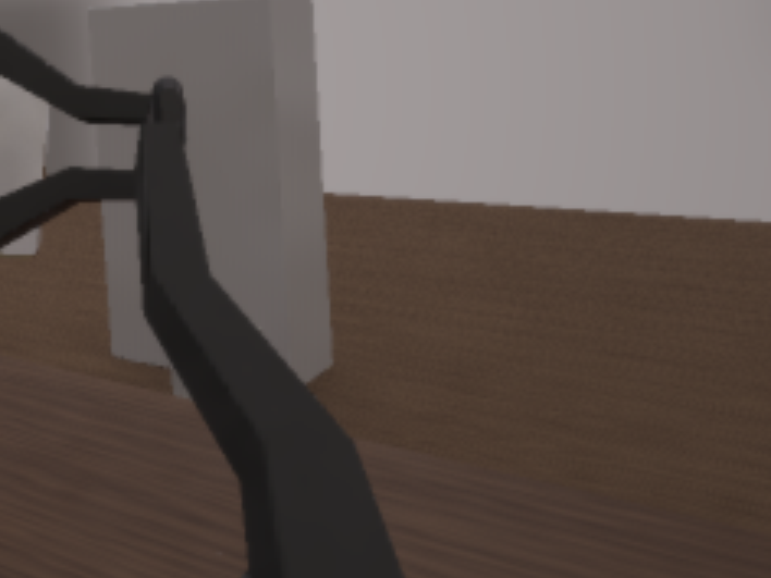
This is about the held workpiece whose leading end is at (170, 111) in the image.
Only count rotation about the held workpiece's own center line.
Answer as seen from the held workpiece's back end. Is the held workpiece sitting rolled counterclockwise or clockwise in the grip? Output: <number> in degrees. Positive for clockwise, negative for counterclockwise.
+8
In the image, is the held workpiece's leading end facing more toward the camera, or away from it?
Toward
